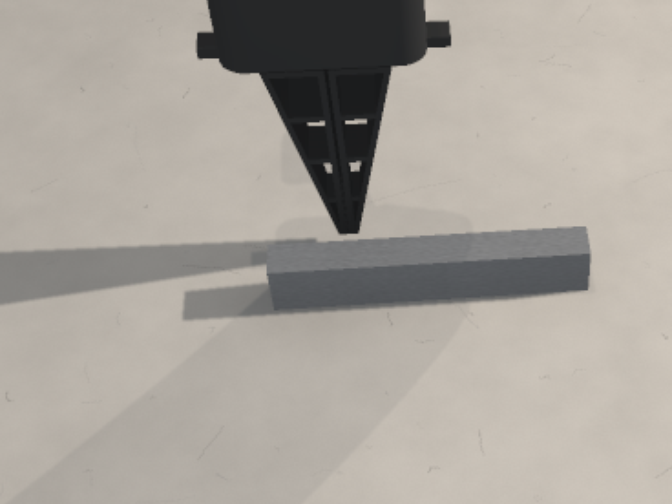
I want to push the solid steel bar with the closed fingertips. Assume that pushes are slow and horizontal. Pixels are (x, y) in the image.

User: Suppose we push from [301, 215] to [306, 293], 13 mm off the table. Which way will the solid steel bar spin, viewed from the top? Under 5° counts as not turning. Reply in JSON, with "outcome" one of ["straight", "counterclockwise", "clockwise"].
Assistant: {"outcome": "counterclockwise"}
